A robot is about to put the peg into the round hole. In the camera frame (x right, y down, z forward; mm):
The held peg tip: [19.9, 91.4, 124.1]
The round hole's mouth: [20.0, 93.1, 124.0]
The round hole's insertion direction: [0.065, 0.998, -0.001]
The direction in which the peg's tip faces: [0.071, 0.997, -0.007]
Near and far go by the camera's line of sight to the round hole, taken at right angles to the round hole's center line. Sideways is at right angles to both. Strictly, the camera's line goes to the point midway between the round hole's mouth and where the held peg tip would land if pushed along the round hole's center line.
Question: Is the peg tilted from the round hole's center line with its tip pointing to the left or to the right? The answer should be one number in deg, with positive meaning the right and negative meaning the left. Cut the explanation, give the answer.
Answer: 0

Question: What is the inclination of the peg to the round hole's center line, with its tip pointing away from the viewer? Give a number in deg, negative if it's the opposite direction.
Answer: 0

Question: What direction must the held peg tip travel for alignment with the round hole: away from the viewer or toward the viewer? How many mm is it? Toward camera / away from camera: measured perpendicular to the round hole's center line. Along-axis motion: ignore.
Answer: 0 mm
